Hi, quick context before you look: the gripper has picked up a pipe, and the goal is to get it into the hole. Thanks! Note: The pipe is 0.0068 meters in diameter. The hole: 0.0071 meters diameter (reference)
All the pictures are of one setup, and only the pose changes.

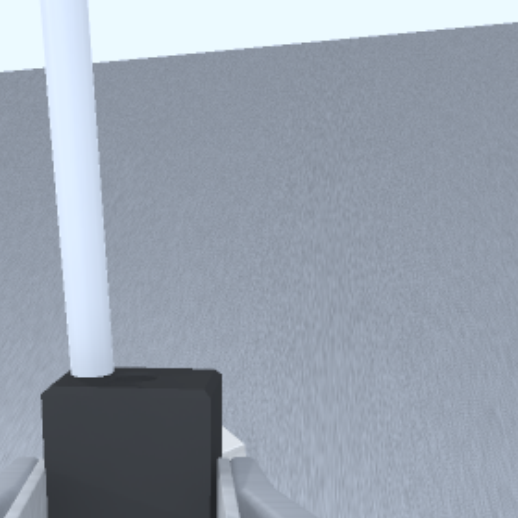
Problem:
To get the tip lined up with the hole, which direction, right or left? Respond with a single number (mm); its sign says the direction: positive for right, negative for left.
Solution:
+6.7
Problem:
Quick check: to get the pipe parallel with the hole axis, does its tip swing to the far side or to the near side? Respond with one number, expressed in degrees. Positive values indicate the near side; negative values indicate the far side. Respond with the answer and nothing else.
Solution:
+3.1
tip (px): (92, 372)

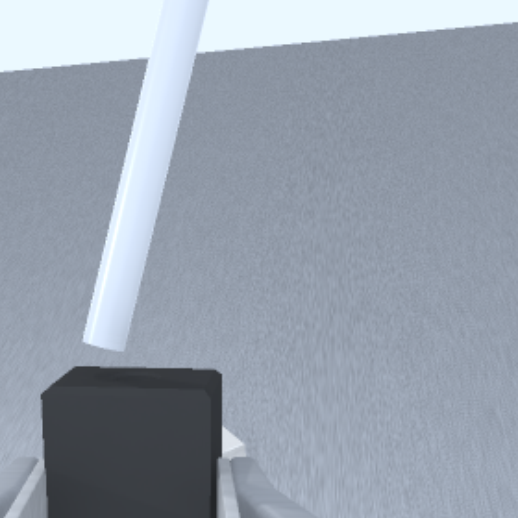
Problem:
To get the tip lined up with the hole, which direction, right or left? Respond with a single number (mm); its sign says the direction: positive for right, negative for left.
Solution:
+5.0
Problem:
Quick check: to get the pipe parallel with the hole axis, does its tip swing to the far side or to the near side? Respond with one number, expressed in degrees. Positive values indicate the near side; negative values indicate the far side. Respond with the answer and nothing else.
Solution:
-5.4
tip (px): (103, 346)

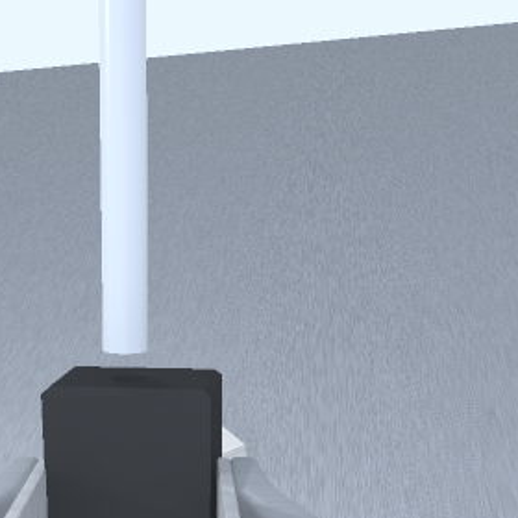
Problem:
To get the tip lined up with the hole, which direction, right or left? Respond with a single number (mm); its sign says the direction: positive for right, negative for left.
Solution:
+1.5
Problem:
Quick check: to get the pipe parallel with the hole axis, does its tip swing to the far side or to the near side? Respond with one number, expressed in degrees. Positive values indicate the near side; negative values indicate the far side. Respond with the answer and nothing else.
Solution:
-0.9
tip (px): (125, 350)

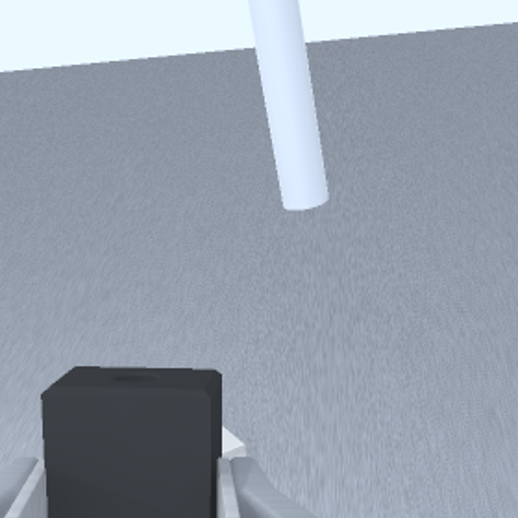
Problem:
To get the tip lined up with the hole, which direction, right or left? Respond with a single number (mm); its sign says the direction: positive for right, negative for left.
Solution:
-26.1
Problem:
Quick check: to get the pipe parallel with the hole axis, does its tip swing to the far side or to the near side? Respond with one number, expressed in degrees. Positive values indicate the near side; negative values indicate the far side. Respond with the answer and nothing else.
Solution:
+15.0
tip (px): (305, 202)

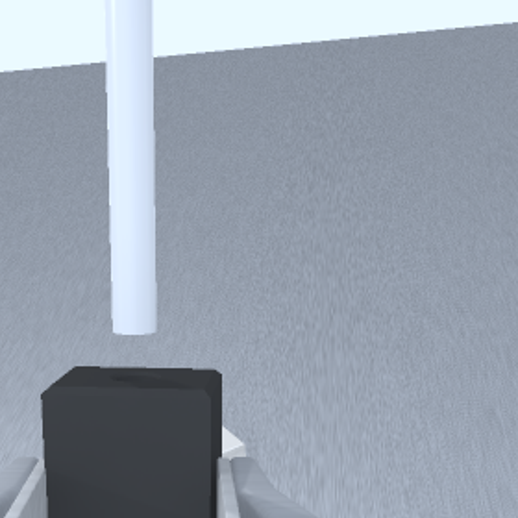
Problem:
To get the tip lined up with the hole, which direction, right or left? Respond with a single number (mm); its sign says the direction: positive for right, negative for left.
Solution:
0.0
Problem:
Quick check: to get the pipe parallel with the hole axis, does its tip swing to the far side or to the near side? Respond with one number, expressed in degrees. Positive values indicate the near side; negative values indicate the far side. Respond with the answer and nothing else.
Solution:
+0.1
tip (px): (134, 331)

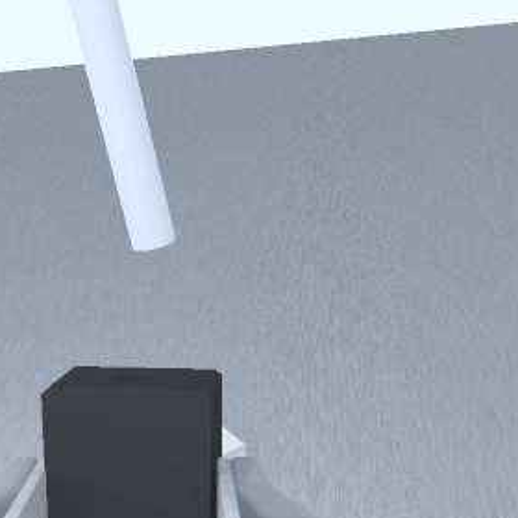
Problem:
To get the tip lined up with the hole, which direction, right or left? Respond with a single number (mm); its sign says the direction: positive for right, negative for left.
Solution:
-3.3
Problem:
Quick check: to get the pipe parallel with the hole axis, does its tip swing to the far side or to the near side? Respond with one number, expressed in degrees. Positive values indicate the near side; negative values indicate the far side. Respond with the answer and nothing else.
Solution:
+11.0
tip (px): (154, 243)

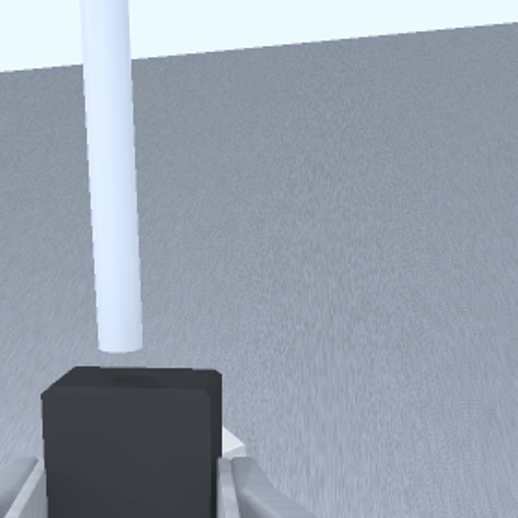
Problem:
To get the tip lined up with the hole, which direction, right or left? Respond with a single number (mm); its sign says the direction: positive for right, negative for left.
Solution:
+2.1
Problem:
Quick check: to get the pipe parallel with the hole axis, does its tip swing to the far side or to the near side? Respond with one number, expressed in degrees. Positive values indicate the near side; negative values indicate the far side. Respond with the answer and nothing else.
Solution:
+3.4
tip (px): (120, 347)

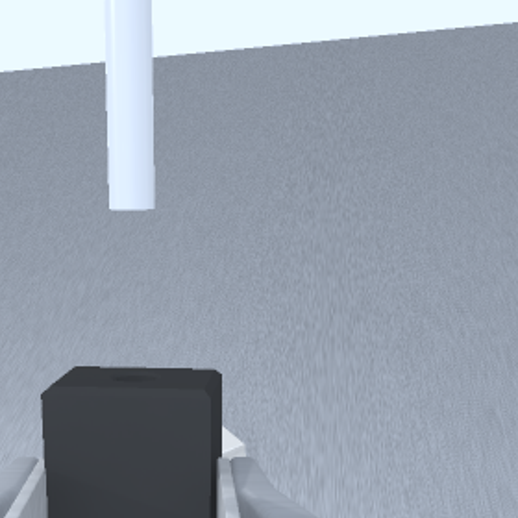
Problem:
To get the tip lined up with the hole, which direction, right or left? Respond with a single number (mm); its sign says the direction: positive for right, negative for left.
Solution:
0.0
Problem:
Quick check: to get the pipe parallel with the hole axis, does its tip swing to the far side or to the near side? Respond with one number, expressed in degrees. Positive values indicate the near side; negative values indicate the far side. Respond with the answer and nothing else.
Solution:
0.0
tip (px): (131, 209)
